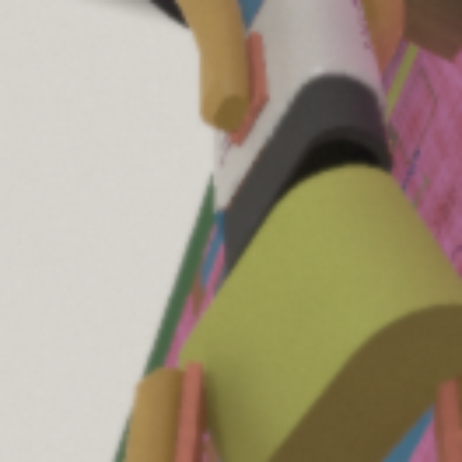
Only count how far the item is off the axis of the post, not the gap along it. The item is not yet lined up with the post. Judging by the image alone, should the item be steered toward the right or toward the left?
Toward the right
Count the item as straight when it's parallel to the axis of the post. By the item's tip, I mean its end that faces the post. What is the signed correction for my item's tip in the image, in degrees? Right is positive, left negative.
18°
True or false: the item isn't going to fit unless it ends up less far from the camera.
False
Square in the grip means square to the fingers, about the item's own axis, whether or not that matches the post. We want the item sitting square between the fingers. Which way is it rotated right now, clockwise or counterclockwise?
Right now it's rotated clockwise, by 33°.
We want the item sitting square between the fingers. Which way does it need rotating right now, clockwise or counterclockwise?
It needs rotating counterclockwise, by 33°.
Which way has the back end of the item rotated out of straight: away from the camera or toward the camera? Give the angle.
Away from the camera, 16°
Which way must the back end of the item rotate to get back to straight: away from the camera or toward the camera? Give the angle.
Toward the camera, 16°
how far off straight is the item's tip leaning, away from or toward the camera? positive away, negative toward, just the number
-16°
